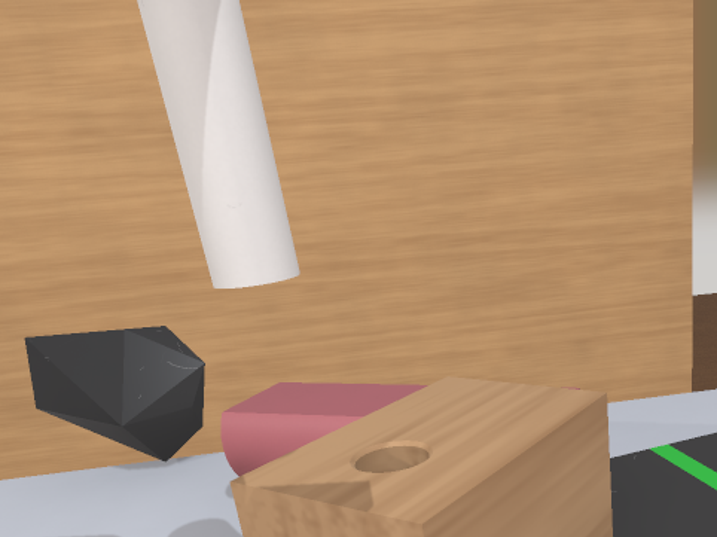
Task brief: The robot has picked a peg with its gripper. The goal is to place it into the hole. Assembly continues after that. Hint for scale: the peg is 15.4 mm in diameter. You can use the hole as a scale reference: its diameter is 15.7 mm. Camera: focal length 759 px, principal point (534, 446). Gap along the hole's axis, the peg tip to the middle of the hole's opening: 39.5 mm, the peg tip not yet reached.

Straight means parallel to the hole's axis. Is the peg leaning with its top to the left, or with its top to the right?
Top to the left
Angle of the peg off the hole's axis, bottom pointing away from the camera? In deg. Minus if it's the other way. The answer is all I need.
-0.7
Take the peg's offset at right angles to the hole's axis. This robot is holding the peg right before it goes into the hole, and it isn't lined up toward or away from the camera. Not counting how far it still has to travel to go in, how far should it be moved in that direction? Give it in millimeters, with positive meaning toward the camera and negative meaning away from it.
-1.8 mm
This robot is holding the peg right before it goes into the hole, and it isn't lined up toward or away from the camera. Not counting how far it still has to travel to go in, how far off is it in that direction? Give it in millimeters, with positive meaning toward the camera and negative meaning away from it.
+1.8 mm
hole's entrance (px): (391, 455)
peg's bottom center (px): (257, 280)
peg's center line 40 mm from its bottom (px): (197, 36)
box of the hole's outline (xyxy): [354, 442, 428, 470]
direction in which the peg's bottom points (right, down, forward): [0.11, 0.92, 0.37]
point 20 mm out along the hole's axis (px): (377, 364)
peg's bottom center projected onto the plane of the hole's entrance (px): (298, 475)
